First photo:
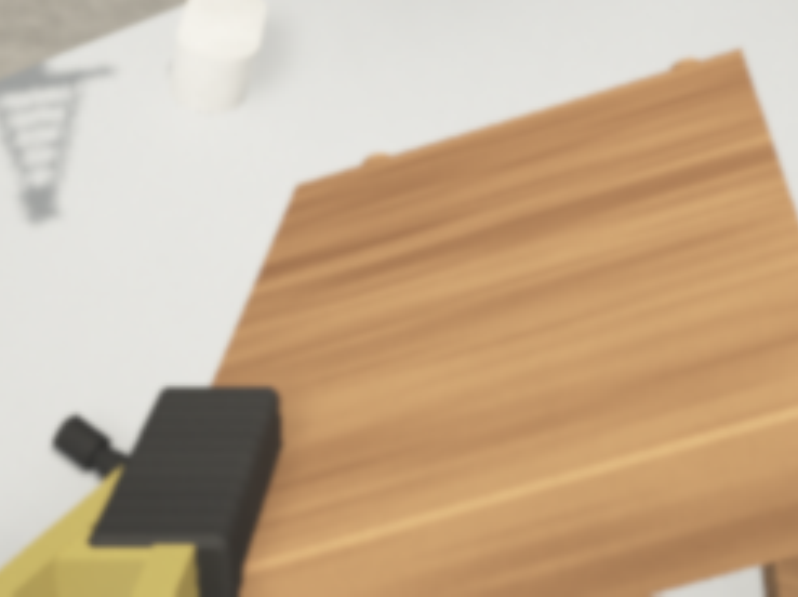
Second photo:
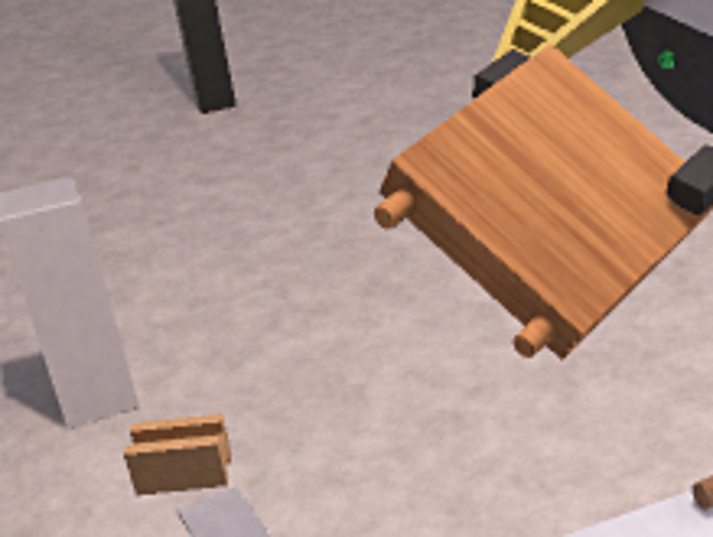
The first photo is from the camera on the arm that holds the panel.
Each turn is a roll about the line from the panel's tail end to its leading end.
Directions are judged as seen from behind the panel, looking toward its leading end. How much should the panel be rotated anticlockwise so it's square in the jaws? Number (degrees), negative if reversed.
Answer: -18
